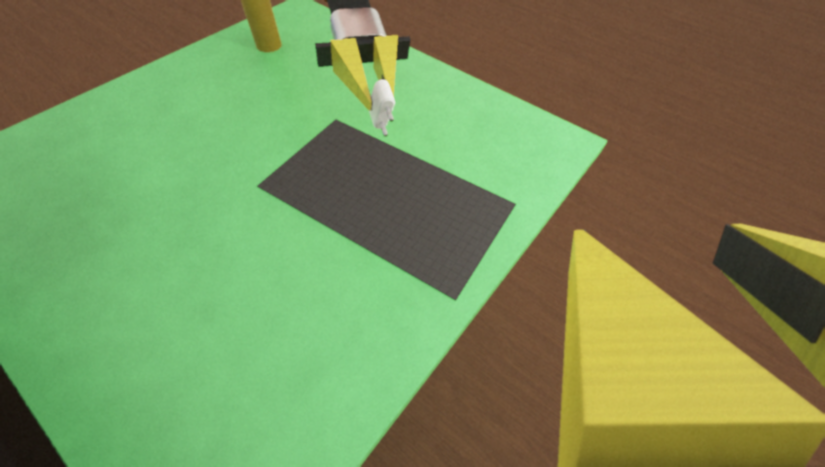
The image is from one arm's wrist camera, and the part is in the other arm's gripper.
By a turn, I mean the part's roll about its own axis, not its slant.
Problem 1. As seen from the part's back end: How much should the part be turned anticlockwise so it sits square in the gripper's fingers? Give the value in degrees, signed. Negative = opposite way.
-13

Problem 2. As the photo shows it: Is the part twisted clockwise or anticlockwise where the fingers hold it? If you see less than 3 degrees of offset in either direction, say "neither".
Clockwise

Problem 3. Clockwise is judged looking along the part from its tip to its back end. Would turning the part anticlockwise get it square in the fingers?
Yes

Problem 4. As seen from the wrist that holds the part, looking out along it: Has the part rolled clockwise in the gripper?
No
